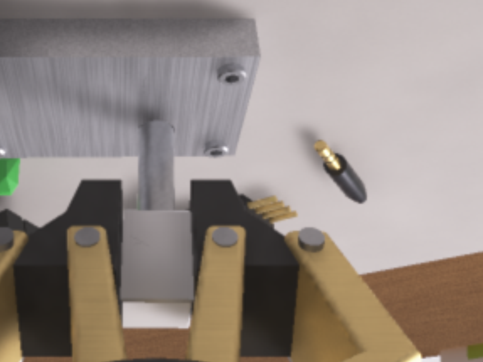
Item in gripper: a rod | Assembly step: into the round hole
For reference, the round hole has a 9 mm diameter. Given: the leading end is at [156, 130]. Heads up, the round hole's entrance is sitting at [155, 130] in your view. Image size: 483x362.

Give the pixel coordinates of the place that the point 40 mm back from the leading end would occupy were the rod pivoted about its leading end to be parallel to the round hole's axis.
[161, 316]

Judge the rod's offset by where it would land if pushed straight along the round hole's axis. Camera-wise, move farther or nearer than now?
Farther

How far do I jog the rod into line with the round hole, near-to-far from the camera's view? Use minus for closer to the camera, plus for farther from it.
+3.8 mm

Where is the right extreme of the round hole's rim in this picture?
[174, 130]

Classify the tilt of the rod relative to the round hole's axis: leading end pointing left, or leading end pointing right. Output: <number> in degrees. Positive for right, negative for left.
1.4

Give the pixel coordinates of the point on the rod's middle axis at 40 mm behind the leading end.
[156, 309]

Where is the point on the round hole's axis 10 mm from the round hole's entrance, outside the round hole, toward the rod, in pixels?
[157, 169]

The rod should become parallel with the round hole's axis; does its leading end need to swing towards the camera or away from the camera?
Towards

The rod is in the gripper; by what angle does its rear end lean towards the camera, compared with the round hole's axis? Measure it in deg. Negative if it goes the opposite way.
5.4

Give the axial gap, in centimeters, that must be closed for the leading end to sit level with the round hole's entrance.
0.21 cm

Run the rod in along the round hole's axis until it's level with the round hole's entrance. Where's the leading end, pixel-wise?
[155, 122]
